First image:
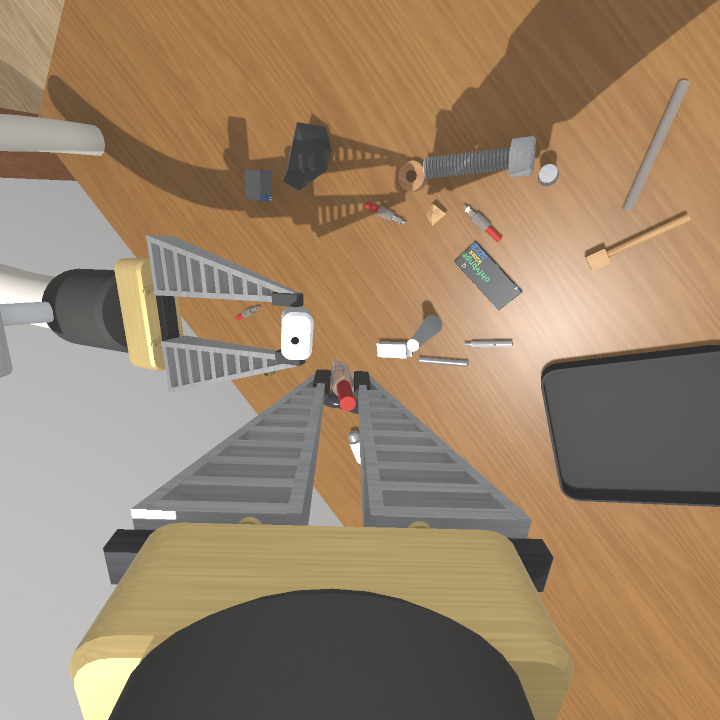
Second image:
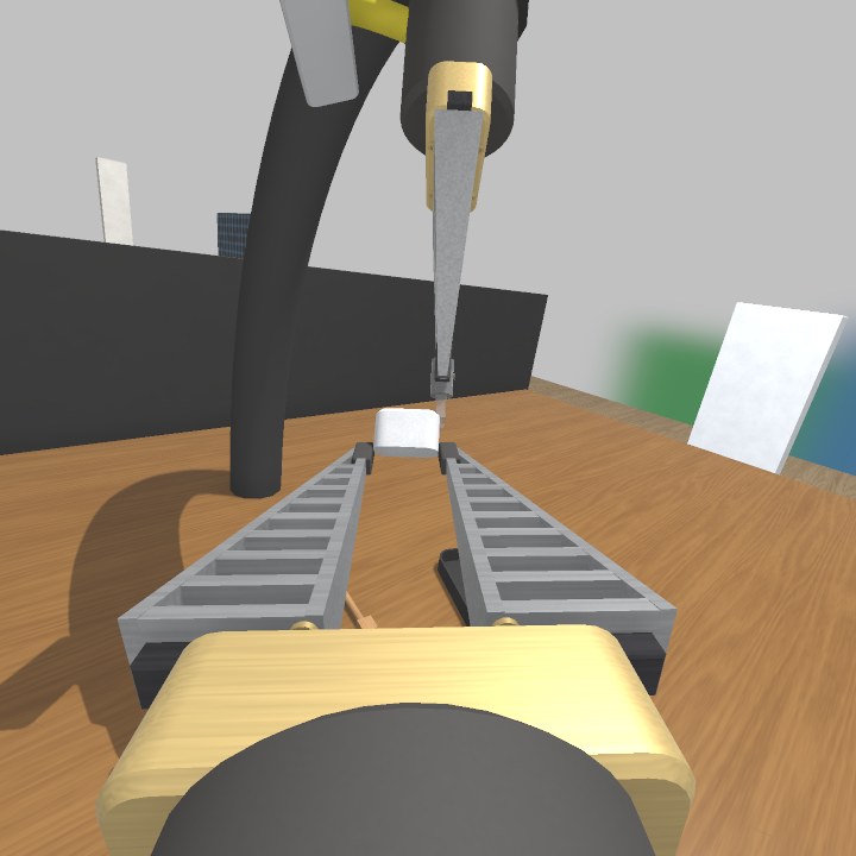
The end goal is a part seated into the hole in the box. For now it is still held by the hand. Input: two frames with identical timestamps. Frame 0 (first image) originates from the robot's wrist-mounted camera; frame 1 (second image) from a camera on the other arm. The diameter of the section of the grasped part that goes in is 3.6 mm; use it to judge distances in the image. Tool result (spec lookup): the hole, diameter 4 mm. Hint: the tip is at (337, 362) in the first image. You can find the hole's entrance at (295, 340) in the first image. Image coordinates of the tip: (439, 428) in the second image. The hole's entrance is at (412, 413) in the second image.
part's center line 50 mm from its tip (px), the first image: (347, 403)
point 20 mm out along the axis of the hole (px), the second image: (415, 368)
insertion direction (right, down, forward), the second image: [-0.05, 0.95, -0.31]
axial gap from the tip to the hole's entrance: 1 mm
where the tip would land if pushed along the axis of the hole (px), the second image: (439, 431)
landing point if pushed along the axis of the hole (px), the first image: (336, 361)
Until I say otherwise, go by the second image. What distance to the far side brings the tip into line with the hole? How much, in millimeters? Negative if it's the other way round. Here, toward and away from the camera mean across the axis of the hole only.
-22
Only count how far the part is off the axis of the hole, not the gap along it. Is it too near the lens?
No
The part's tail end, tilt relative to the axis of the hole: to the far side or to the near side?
near side
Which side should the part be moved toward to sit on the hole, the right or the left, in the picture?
left
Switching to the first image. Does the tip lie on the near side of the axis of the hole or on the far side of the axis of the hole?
far side
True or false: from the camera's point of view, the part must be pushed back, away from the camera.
False
